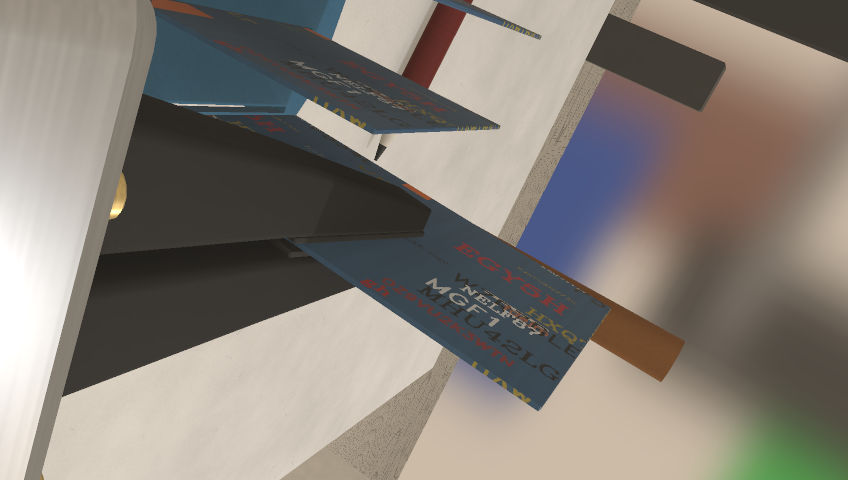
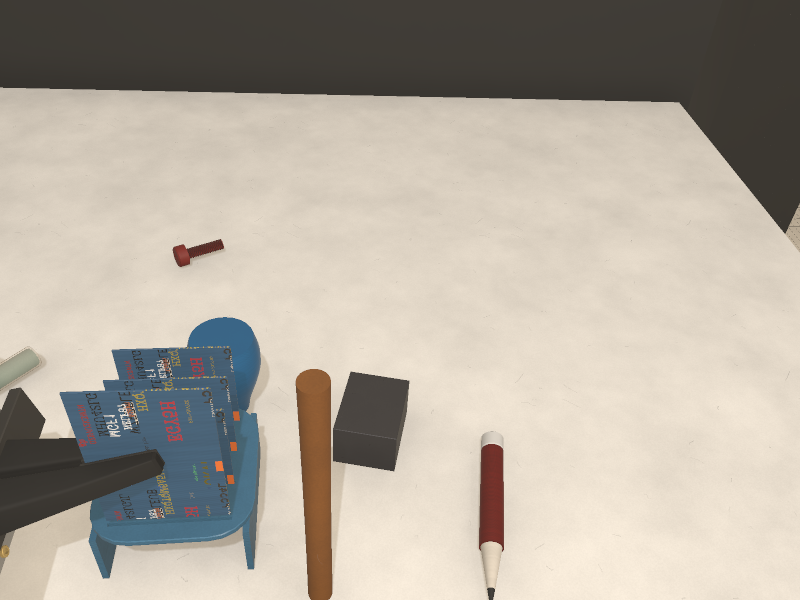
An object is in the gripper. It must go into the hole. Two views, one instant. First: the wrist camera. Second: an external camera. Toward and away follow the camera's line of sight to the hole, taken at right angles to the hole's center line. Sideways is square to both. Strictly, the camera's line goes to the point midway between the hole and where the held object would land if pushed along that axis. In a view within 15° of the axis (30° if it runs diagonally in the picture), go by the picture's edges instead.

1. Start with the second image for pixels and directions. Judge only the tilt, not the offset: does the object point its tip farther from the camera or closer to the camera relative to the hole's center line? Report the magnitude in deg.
farther, 2.2 degrees
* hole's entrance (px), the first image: (205, 108)
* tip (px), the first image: (218, 116)
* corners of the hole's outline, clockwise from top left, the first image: (98, 101), (284, 106), (282, 112), (95, 110)
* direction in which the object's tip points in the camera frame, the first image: [-0.81, -0.51, 0.29]
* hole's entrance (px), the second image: (170, 521)
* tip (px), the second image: (169, 517)
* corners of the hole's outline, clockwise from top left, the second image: (109, 523), (230, 516), (230, 519), (108, 526)
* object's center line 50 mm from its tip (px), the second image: (151, 449)
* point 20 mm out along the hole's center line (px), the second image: (163, 494)
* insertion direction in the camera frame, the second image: [-0.05, 0.77, 0.64]
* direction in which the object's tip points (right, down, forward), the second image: [-0.06, 0.74, 0.67]
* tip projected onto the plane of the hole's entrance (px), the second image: (170, 521)
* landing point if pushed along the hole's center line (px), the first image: (205, 109)
